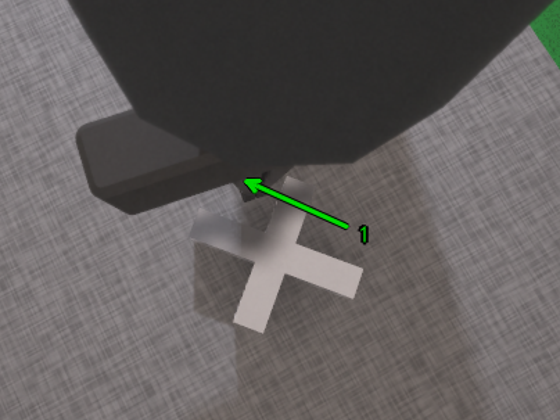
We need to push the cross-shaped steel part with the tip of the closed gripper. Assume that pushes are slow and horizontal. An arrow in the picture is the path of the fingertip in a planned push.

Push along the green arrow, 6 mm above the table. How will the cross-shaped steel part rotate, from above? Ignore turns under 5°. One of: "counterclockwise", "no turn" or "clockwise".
counterclockwise
